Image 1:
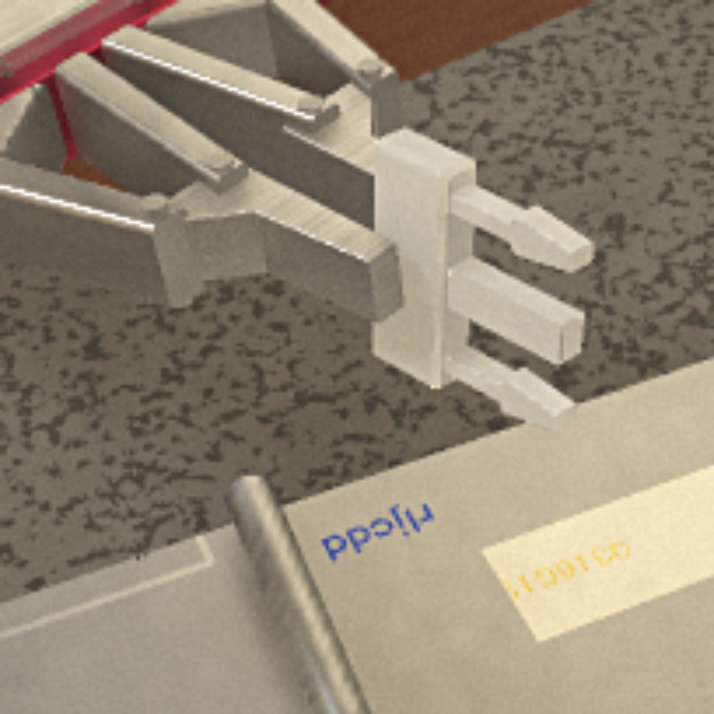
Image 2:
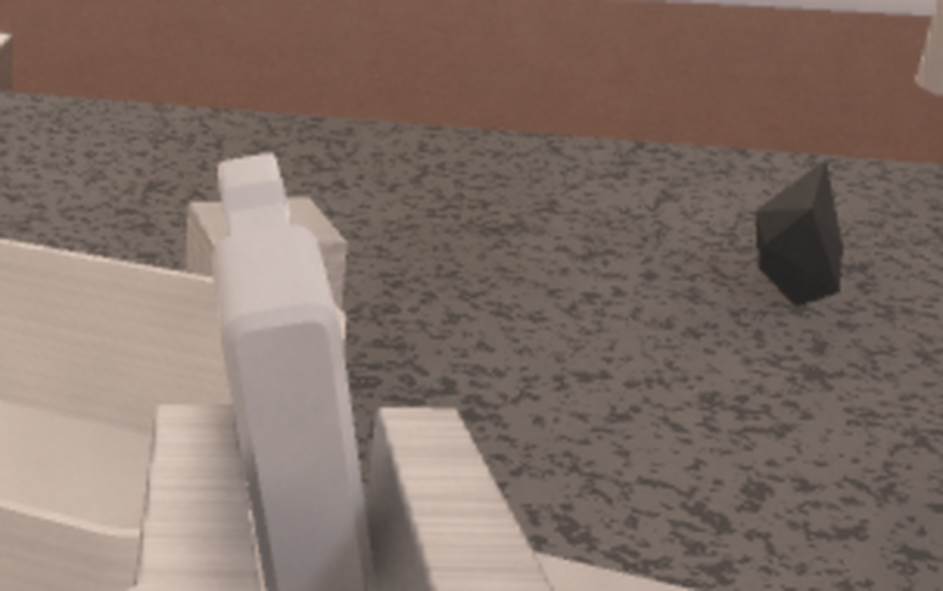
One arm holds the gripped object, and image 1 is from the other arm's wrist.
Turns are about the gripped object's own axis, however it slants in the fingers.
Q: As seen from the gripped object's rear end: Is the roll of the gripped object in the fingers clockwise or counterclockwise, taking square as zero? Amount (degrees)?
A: 12° counterclockwise
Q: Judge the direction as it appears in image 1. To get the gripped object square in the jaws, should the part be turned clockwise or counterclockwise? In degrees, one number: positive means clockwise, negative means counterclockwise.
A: -12
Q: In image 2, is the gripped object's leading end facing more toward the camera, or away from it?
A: away
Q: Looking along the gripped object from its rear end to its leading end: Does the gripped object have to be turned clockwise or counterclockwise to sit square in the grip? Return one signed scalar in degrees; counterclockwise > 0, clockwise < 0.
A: -12
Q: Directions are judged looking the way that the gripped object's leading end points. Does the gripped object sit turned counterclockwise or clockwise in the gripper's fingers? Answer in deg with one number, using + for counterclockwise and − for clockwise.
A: 12
